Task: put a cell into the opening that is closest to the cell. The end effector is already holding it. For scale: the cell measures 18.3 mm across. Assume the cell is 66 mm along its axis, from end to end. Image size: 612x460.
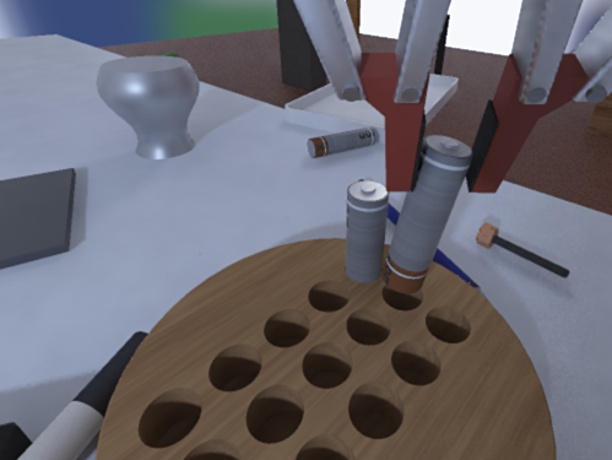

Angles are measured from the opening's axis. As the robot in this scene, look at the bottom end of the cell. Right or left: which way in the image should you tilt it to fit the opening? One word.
right
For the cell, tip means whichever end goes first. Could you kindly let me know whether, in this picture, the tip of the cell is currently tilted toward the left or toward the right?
The tip is tilted toward the left.
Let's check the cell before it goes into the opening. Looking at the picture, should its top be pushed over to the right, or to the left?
Left
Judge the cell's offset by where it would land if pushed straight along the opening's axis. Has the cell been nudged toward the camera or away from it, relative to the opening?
Toward it
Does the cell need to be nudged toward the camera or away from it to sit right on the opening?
Away from it
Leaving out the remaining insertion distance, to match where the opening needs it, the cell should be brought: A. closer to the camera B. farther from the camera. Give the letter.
B
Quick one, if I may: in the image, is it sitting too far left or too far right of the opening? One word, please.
left
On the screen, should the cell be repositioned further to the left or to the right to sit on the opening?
It should be repositioned further to the right.
